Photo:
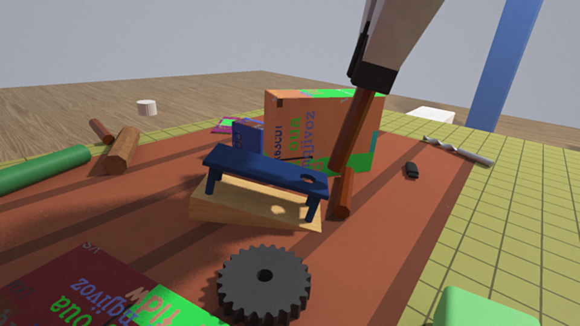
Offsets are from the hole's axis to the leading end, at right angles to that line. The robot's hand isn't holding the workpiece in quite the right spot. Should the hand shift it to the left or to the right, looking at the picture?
It should shift it to the left.
